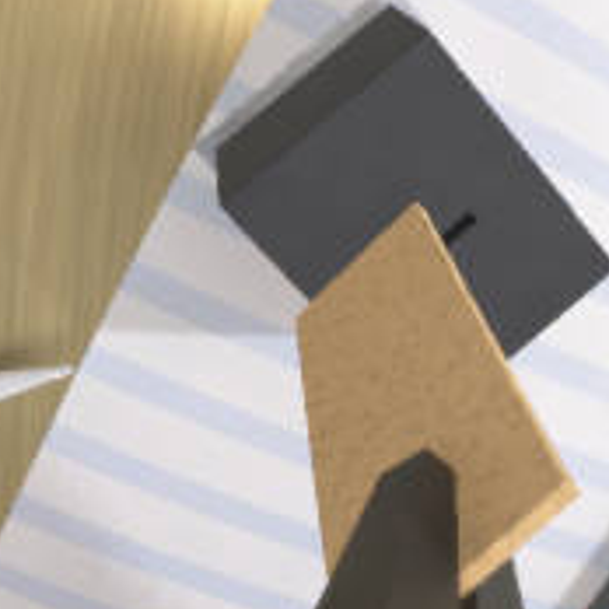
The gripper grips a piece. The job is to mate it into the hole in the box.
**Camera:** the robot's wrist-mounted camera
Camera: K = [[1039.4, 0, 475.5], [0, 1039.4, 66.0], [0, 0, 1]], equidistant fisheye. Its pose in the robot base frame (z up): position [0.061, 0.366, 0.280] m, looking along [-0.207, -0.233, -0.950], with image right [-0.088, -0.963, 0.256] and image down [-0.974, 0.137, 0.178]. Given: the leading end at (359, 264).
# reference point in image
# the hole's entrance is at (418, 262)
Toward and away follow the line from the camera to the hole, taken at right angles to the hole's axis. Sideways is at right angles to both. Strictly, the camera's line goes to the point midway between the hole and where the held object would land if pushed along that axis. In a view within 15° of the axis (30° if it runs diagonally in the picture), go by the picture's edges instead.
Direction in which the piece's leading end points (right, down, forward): [-0.20, -0.16, 0.97]
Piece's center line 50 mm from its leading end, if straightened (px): (413, 389)
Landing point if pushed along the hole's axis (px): (335, 209)
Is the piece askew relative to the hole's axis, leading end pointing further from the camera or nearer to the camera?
Further
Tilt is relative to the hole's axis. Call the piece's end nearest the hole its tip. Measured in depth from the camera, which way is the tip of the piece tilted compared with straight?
Away from the camera
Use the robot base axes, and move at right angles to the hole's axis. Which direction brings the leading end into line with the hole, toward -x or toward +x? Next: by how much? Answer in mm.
-x, 15.5 mm
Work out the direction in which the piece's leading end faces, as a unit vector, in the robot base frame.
[-0.02, -0.05, -1.00]
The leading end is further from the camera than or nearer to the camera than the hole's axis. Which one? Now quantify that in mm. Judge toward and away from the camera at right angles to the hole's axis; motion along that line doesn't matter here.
Nearer, 19.9 mm
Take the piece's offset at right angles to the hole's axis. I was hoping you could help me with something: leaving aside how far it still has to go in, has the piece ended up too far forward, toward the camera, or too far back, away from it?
forward
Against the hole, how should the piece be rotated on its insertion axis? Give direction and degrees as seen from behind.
Clockwise 5°
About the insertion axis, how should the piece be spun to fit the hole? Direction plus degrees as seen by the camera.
CW 5°
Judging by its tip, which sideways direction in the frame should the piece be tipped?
Left
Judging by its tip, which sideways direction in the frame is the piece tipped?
Right
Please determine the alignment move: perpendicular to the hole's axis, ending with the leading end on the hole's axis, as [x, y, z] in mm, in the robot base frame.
[-15.5, -16.5, 0.0]
